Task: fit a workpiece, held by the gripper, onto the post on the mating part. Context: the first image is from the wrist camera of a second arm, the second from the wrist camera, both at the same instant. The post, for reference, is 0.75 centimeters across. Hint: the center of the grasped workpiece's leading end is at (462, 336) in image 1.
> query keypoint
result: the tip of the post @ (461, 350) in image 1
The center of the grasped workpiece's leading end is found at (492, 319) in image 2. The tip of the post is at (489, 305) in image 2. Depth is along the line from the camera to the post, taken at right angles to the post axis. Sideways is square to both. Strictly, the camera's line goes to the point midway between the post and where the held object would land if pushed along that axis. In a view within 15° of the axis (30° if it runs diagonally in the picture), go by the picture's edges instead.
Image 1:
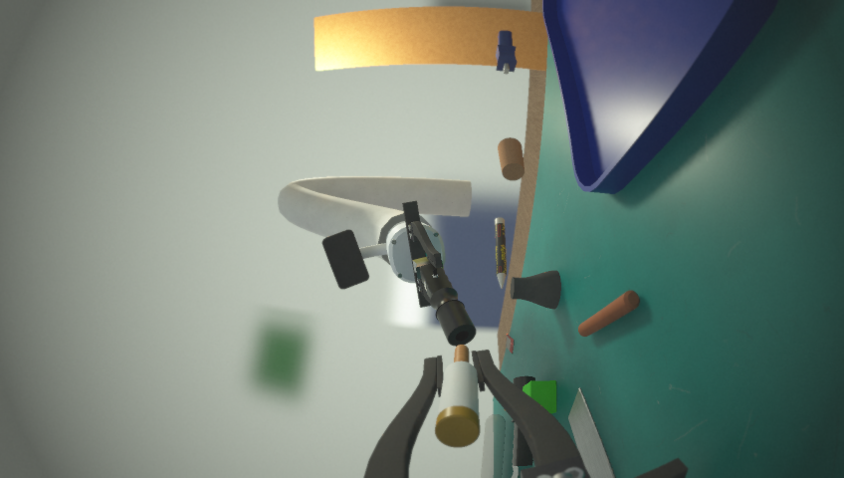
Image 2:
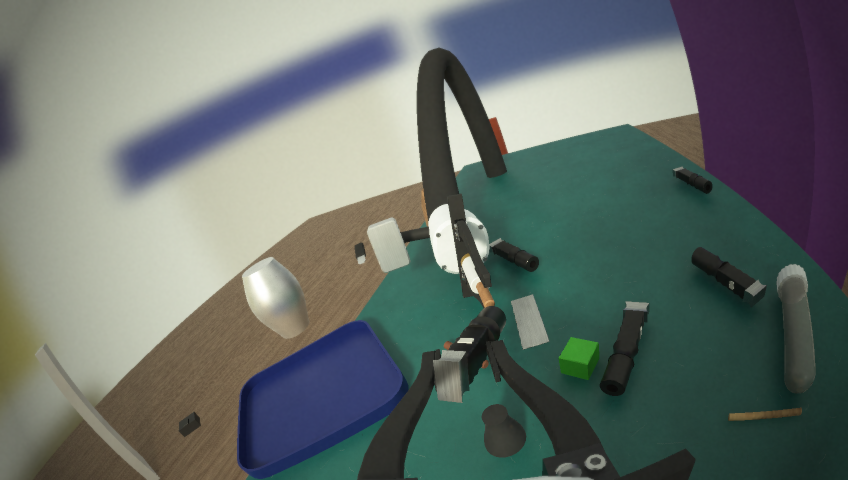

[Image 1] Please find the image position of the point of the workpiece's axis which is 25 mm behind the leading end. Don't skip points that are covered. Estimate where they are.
(448, 308)
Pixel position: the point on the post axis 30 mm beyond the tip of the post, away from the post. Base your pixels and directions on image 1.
(462, 329)
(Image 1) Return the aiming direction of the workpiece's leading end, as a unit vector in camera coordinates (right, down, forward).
[0.25, 0.47, -0.85]
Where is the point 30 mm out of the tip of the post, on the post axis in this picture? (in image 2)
(502, 332)
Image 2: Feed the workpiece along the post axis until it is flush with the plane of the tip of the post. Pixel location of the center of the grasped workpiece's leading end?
(486, 306)
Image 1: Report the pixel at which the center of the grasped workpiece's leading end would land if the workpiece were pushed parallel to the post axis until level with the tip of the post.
(461, 346)
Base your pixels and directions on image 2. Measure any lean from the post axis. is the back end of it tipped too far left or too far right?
left
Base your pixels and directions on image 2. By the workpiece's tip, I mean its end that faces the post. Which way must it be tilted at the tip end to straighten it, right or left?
left
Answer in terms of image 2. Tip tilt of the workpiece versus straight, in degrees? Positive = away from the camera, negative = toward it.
+26°
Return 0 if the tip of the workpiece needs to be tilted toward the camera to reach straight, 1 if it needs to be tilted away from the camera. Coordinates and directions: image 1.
0
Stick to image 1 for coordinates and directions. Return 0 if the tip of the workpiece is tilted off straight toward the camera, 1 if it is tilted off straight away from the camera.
1
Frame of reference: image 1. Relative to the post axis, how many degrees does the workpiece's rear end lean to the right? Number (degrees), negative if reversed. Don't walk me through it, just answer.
-21
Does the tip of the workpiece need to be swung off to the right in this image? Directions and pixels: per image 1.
No.
